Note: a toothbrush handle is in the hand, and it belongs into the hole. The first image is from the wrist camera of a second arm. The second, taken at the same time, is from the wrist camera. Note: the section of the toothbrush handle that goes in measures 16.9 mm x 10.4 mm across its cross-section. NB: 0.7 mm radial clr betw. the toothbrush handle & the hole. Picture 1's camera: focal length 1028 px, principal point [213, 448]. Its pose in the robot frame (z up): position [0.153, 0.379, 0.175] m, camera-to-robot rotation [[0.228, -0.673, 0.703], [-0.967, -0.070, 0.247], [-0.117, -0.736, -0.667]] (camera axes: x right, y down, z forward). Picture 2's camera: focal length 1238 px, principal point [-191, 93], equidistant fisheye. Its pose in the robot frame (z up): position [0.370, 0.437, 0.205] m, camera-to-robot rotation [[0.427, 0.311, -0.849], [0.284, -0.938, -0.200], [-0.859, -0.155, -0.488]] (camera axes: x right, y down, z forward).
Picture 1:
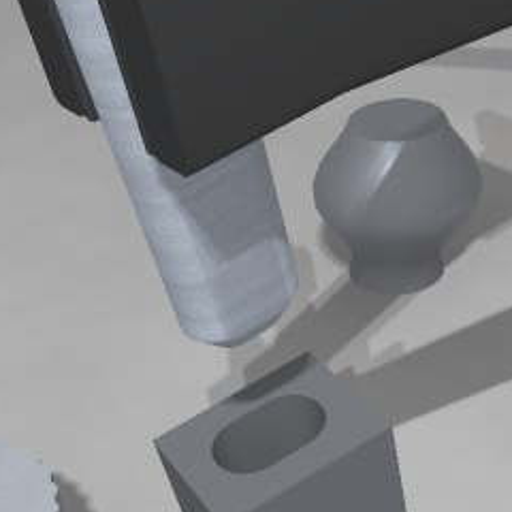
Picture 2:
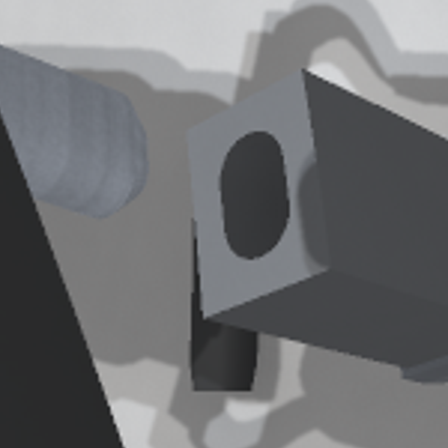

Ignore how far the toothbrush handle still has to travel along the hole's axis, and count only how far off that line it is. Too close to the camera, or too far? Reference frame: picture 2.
Too far.

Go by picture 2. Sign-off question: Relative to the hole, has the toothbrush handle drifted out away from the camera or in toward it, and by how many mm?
Out away from the camera, 0.8 mm

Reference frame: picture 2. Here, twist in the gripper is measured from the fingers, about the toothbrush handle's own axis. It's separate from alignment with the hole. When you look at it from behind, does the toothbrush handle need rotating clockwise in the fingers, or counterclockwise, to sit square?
counterclockwise
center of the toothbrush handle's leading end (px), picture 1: [246, 323]
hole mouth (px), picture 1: [268, 433]
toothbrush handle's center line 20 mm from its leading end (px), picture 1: [207, 203]
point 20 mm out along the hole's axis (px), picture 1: [239, 332]
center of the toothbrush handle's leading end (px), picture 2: [131, 163]
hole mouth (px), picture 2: [253, 194]
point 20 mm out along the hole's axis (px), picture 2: [151, 157]
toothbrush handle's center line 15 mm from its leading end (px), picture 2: [37, 129]
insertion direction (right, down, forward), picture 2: [0.86, 0.28, 0.43]
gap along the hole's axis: 22.1 mm
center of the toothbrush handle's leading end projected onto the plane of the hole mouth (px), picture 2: [246, 203]
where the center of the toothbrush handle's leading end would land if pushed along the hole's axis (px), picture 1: [277, 436]

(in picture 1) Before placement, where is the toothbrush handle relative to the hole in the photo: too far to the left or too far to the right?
It's too far to the right.

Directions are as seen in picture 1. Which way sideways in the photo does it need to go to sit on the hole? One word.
left
